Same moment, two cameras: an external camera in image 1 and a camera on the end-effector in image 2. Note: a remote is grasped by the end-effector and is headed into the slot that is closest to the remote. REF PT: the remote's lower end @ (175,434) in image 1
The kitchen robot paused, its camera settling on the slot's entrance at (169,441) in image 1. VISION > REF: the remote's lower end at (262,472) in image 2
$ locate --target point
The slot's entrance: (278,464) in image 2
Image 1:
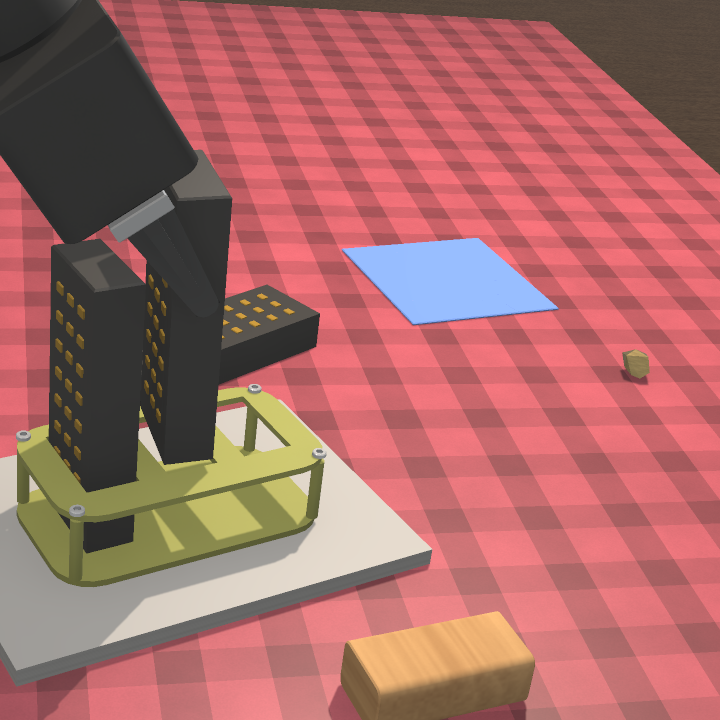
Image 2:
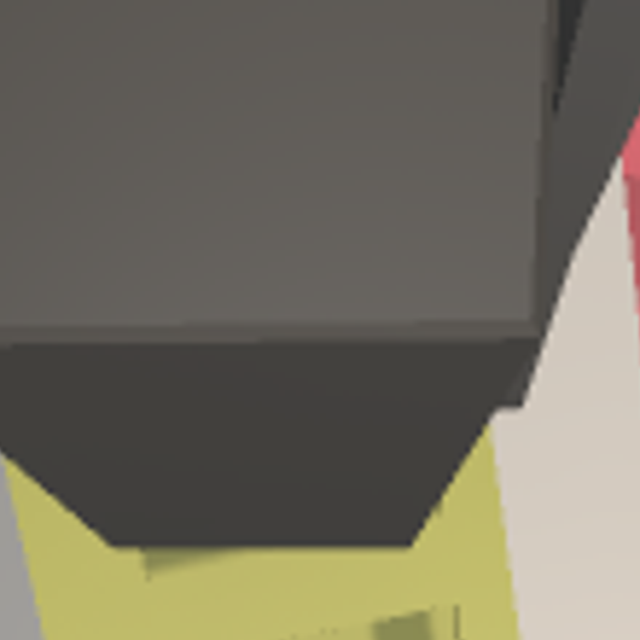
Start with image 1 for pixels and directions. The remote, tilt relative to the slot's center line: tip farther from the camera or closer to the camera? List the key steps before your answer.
If it were straight, the remote would be seen about 58° from end-on
It's seen about 55° from end-on
Its tail end leans 58 - 55 = 3° closer to the camera, so its tip points farther from the camera
Answer: farther
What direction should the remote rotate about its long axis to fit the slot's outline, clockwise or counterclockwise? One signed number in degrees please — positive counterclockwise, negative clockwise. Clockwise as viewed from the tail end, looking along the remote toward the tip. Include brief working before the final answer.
Across its tip, its midline runs from (153,436) to (197,431)
Matched to the slot, that would run from (155,439) to (196,429)
So it's rolled about 12° clockwise
Answer: +12
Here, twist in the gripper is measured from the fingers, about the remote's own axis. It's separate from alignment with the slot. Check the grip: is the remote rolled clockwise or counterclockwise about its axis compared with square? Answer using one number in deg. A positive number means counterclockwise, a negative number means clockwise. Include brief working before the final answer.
Across its tip, its midline runs from (153,436) to (197,431)
Square in the fingers, that would run from (153,436) to (197,431)
So it's rolled about 0°
Answer: 0
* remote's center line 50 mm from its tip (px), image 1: (181,327)
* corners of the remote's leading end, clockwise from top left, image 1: (142,409), (186,405), (210,459), (165,464)
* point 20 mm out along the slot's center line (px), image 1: (172,398)
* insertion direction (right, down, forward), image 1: [-0.12, 0.87, 0.48]
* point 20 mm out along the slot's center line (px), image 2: (284,441)
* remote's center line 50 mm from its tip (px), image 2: (247,392)
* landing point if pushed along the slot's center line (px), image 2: (261,477)
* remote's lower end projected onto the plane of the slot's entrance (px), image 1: (175,444)
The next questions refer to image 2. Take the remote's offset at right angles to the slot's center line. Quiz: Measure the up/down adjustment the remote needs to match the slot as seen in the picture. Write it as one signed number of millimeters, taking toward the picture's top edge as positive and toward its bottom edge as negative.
+1.6 mm
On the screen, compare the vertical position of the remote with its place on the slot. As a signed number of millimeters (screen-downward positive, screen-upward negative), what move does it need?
-1.6 mm
